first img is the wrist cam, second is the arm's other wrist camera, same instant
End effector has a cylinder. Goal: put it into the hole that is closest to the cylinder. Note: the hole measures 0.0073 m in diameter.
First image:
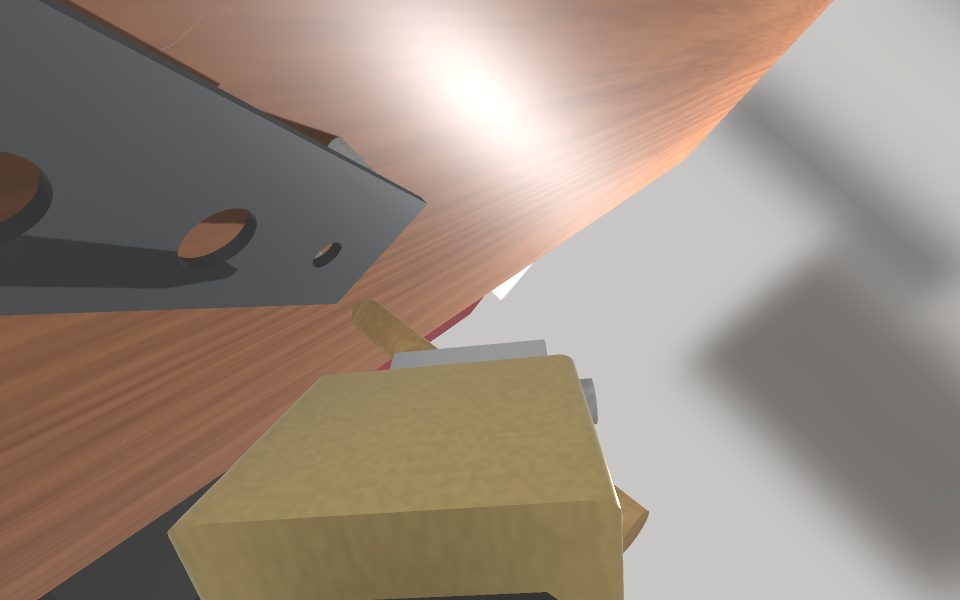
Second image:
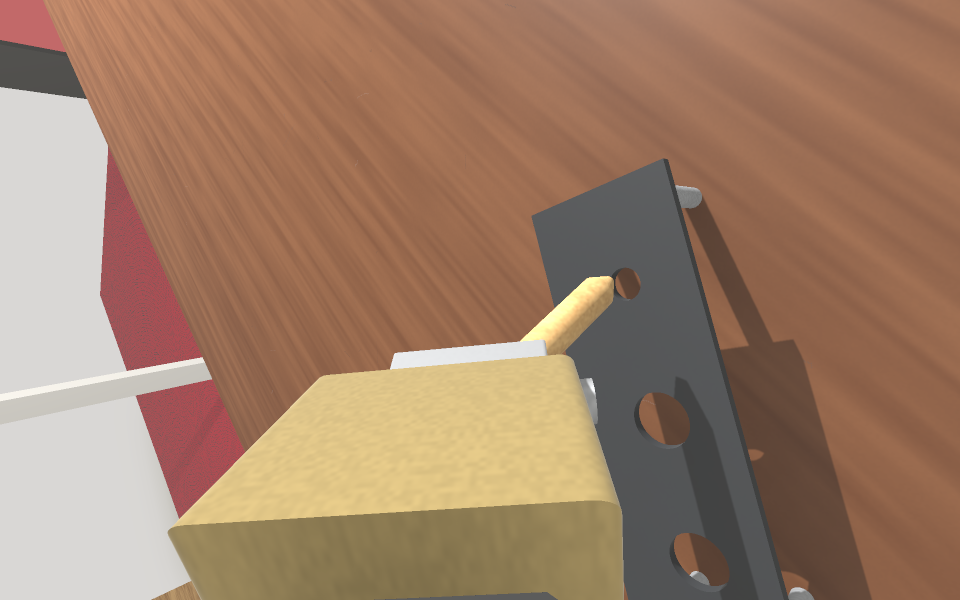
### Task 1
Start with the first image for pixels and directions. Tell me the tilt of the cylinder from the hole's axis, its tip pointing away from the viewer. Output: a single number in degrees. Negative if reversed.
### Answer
29
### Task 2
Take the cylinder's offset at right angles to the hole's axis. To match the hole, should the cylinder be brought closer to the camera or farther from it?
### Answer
Closer
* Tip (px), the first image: [356, 306]
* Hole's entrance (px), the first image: [327, 255]
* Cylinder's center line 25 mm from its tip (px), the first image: [431, 367]
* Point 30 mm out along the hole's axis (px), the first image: [423, 360]
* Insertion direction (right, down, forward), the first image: [-0.68, -0.71, 0.16]
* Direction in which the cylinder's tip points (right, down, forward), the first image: [-0.68, -0.43, 0.59]
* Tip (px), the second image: [609, 280]
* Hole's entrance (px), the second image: [625, 284]
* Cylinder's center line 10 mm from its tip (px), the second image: [580, 309]
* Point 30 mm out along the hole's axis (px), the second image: [544, 299]
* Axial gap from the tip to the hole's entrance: 12 mm
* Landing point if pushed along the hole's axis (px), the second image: [636, 275]
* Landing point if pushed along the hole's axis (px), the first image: [320, 266]
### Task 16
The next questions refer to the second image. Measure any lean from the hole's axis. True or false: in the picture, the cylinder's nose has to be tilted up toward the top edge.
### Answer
False
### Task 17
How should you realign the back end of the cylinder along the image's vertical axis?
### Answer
Tilt it up
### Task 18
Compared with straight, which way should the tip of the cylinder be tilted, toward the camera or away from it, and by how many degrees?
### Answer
Away from the camera, 15°
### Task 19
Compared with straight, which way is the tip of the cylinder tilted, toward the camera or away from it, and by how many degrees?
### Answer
Toward the camera, 15°
